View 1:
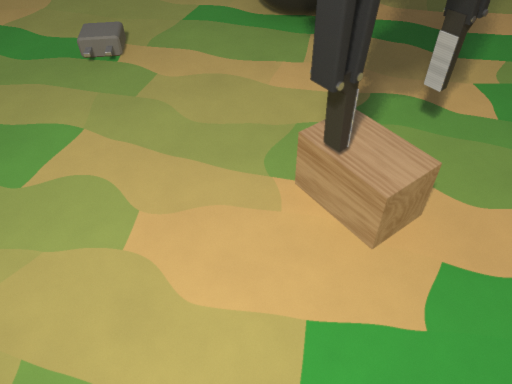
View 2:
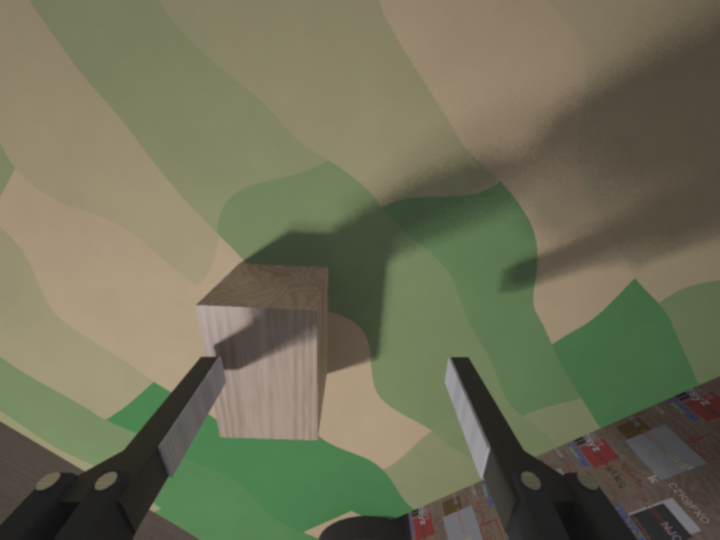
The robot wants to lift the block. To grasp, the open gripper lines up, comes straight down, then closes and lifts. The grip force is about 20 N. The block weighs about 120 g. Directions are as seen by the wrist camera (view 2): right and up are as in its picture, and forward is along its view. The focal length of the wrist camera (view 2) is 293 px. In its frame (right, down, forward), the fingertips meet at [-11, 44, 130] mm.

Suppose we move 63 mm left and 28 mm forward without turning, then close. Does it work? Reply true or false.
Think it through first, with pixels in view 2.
Open fingertips: [131, 351] and [314, 352]
Their height above the table: 28 mm
Way in: a finger hits the block at [308, 368].
Answer: false

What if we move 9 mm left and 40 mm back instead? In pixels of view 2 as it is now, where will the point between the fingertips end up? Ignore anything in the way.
[295, 414]

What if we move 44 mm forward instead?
[341, 344]

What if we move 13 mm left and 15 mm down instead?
[306, 403]

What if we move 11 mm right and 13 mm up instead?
[360, 340]
